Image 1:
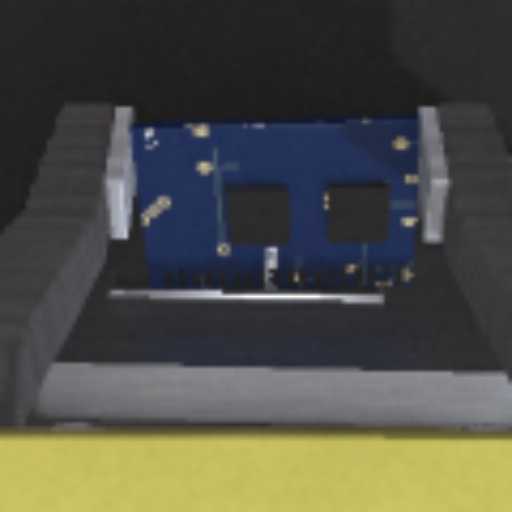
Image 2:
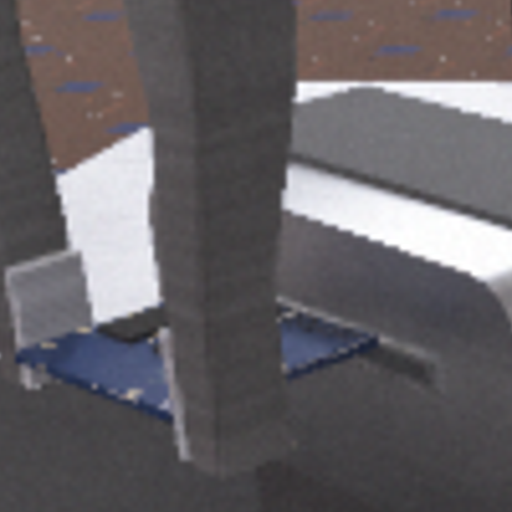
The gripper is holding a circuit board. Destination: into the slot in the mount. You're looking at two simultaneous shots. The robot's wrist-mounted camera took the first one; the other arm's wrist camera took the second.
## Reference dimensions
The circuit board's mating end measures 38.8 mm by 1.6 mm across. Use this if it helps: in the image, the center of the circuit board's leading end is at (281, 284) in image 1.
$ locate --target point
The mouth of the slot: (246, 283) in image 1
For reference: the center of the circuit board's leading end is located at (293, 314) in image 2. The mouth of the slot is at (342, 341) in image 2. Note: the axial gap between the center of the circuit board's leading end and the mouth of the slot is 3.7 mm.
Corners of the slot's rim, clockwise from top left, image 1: (119, 274), (375, 280), (376, 292), (117, 286)
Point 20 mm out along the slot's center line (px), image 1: (245, 185)
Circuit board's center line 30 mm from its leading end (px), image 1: (274, 127)
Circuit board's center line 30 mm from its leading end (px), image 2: (94, 384)
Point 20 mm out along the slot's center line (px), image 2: (210, 386)
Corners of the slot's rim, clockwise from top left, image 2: (262, 301), (427, 366), (429, 385), (264, 318)
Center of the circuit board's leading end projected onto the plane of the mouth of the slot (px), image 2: (317, 306)
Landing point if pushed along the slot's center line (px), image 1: (280, 301)
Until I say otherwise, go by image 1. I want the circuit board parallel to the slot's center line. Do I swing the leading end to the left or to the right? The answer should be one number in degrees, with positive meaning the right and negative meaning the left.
-2
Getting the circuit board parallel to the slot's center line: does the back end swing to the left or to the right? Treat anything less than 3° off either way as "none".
none
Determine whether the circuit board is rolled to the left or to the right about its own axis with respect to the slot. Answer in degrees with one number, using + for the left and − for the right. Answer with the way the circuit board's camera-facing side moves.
-2
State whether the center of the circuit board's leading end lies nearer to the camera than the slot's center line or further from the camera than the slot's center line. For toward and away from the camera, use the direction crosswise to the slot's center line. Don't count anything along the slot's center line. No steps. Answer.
Nearer
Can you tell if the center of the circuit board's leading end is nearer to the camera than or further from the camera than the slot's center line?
Nearer
